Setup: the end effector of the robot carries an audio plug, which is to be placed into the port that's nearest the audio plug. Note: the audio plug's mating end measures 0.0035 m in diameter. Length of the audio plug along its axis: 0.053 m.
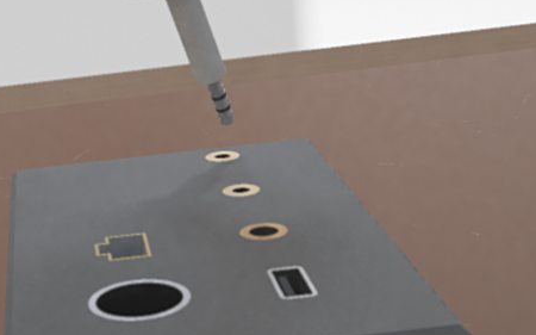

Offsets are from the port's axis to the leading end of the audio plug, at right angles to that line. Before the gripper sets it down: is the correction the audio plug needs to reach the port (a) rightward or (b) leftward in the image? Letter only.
b

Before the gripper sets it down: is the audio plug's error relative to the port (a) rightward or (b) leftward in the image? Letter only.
a

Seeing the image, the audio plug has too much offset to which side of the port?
The right

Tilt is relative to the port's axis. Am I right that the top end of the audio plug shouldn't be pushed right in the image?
No

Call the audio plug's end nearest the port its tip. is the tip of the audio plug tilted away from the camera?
yes
